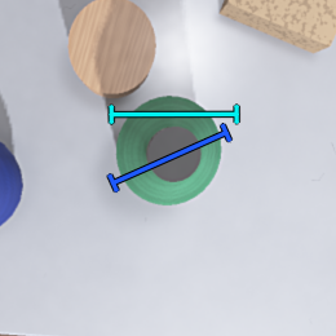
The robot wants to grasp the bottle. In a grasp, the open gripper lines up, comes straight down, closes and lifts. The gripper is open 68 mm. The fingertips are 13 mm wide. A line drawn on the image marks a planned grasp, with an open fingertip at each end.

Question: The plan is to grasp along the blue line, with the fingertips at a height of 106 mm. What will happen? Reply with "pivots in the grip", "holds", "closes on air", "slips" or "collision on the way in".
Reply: holds
